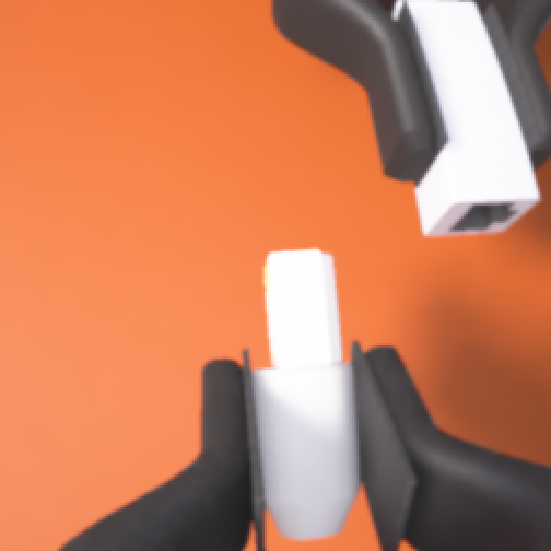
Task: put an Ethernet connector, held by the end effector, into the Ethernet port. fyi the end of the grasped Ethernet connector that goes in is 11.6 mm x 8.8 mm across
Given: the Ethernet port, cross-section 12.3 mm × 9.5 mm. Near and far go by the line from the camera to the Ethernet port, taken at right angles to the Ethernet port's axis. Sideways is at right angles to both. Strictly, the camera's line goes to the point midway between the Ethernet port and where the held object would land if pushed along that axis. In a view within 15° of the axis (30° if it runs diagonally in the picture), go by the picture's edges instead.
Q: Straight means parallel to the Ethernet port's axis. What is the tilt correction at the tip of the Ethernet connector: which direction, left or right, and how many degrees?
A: Left, 2°

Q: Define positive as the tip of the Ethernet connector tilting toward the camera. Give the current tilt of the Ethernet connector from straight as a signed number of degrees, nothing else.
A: 5

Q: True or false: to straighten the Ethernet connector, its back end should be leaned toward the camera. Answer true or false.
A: true

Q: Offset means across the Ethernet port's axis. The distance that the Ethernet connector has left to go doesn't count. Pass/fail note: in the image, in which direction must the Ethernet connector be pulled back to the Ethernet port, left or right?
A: Right

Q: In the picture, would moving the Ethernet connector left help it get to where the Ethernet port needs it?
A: No
